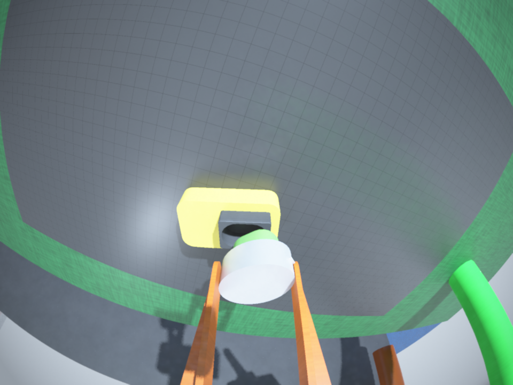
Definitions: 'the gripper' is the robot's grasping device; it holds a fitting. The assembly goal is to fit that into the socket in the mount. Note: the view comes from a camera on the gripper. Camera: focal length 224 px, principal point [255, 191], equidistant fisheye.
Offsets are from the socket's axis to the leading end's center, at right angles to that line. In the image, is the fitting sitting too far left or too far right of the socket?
Right
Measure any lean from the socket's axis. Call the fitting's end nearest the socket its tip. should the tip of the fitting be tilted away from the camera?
no
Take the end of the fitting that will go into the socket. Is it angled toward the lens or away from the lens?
Away from the lens
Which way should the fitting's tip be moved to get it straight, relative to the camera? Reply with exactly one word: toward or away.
toward
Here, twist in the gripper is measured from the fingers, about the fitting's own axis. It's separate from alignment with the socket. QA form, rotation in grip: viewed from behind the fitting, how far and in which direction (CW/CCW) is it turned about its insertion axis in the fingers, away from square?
29° CCW
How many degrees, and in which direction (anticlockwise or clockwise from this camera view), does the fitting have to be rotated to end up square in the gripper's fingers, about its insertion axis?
29°, clockwise
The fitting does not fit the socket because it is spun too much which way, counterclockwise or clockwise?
counterclockwise
